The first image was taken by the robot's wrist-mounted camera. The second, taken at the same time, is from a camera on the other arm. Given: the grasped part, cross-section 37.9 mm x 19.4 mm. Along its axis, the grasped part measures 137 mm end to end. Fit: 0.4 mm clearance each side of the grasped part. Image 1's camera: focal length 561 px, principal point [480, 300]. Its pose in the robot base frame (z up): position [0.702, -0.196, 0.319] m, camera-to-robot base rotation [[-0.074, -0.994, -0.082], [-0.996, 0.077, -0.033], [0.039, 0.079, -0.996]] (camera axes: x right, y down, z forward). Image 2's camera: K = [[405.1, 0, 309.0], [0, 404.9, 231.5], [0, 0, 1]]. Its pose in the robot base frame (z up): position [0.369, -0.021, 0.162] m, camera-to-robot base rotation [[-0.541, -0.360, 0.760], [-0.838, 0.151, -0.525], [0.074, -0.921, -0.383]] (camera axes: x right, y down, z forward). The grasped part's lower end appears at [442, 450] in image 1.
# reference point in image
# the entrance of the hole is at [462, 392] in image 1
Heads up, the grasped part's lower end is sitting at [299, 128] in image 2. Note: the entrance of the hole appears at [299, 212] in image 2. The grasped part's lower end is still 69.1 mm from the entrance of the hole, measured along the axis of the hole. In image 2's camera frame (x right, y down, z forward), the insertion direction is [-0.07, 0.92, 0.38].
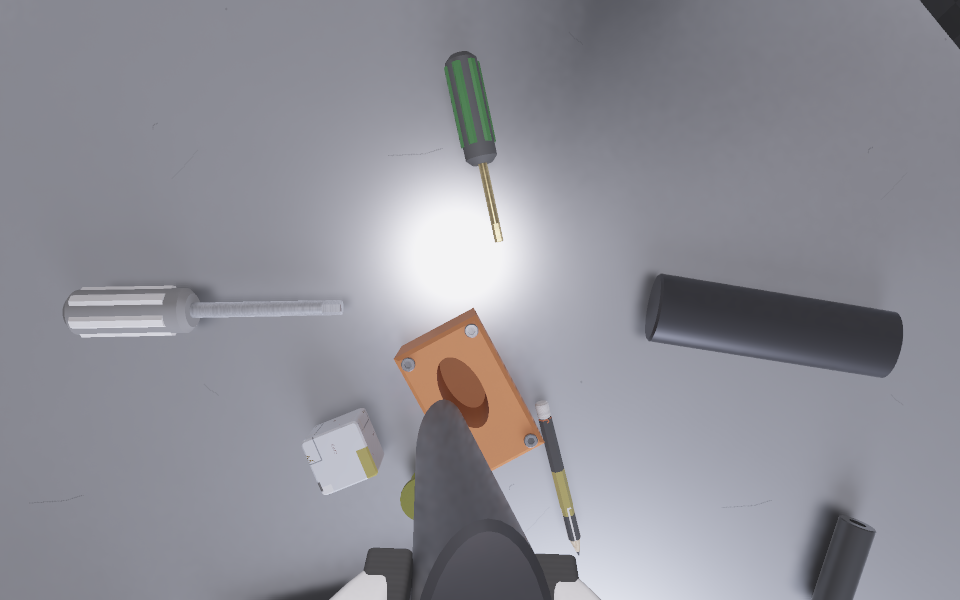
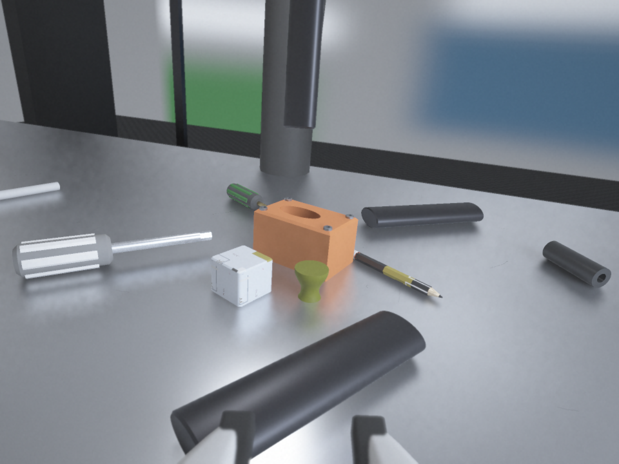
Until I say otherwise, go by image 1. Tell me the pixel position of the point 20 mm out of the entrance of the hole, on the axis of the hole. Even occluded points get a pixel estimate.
[463, 403]
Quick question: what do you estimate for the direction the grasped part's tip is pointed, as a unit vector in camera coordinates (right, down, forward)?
[-0.11, 0.06, 0.99]
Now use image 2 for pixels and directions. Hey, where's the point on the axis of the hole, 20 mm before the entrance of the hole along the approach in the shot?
[301, 188]
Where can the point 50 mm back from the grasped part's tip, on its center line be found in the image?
[303, 56]
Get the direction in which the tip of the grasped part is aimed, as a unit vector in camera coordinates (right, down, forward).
[-0.07, 0.97, 0.24]
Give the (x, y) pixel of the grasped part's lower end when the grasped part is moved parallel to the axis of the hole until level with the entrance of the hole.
[293, 214]
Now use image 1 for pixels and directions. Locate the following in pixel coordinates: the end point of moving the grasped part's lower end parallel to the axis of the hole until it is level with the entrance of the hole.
[446, 402]
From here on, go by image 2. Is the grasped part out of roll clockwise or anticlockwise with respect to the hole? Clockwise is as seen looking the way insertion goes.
Clockwise
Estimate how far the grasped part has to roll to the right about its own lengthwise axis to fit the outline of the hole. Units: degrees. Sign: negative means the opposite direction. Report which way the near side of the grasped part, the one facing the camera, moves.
30
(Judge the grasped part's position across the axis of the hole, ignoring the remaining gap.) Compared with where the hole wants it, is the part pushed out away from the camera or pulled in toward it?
Pulled in
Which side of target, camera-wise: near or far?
Near.
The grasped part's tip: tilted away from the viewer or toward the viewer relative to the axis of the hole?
Toward
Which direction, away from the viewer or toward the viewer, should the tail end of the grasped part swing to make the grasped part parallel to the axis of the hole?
Toward
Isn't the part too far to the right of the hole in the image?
No
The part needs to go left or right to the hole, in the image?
Right
